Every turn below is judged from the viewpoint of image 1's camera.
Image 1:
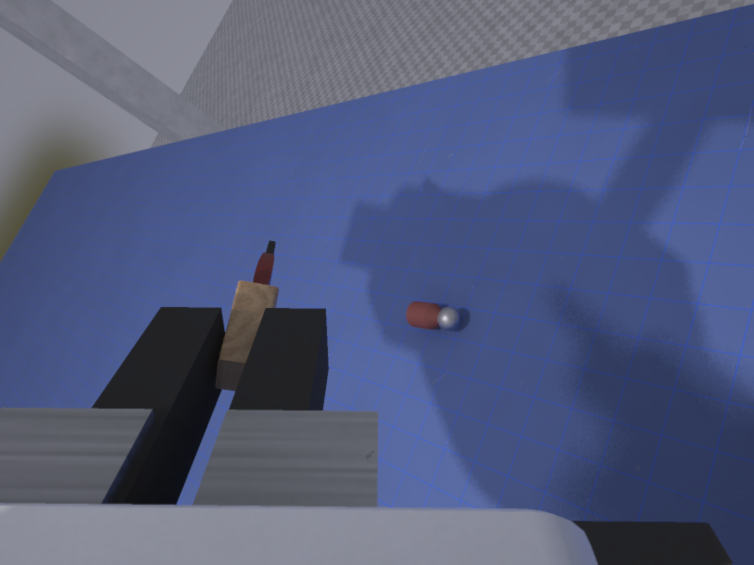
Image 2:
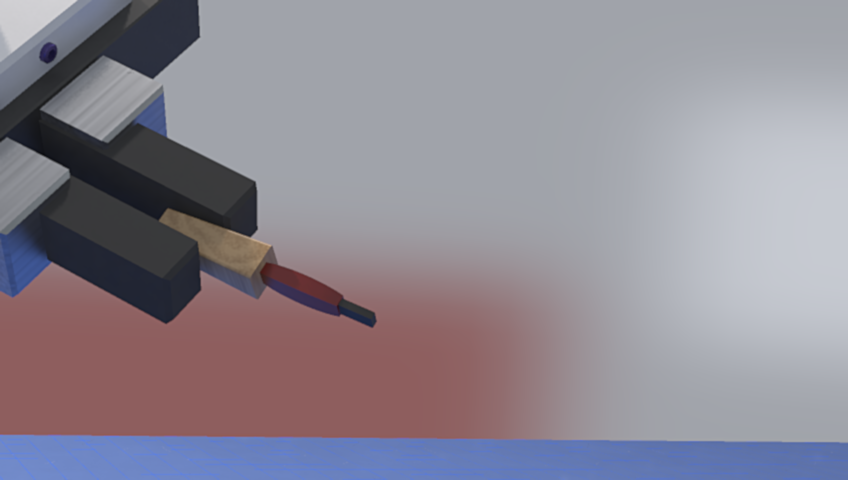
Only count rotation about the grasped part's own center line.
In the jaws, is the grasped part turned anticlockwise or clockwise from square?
Clockwise
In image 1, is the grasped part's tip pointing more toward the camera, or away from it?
Away
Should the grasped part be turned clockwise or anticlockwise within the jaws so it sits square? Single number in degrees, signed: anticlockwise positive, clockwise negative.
13
